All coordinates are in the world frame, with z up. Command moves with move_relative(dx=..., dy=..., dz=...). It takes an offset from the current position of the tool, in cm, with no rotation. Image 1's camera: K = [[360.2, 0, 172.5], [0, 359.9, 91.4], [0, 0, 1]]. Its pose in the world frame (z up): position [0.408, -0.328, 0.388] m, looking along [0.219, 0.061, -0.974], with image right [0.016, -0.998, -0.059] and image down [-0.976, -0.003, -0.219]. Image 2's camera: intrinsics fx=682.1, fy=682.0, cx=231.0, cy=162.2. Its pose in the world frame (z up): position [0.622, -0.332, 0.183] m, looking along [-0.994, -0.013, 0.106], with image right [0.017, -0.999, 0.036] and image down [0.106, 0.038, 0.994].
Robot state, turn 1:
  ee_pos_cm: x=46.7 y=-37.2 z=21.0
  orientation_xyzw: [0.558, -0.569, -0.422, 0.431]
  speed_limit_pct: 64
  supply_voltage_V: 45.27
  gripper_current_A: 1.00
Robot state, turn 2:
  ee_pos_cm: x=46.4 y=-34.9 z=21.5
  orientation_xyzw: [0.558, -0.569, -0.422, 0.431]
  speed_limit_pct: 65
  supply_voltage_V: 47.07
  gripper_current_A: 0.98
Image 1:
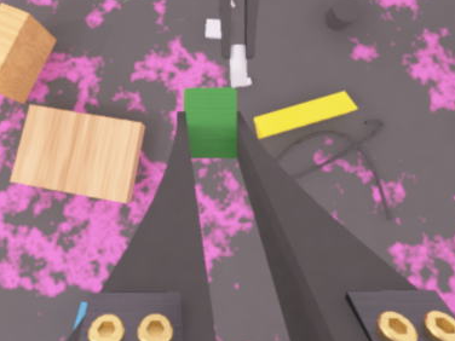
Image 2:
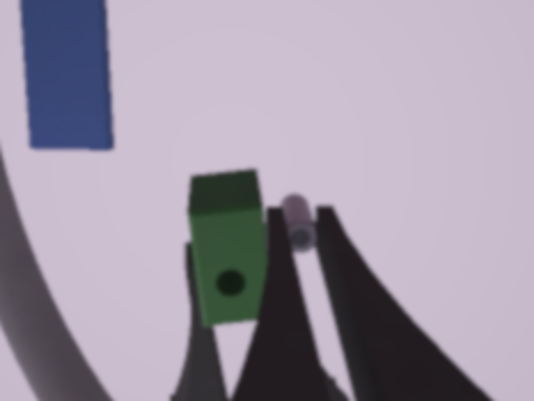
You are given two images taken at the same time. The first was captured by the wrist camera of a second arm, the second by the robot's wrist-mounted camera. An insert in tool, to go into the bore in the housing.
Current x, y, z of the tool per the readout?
x=46.4 y=-34.9 z=21.5
